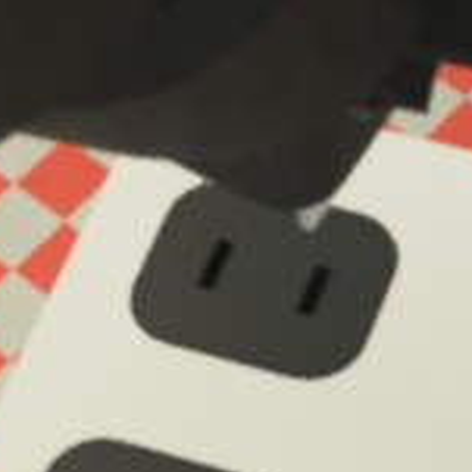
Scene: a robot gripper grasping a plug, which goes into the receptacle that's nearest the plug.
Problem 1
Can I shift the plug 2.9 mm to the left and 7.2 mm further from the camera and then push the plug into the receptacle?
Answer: No. Turn the plug 10° anticlockwise, as seen from its rear end. Then make that move, and push it straight in.
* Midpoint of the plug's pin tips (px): [270, 185]
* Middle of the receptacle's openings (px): [264, 277]
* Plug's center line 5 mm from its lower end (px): [266, 160]
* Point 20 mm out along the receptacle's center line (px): [244, 186]
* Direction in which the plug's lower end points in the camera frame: [0.00, 0.54, 0.84]
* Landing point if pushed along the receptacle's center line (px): [300, 322]
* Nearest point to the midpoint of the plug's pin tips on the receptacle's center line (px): [233, 138]
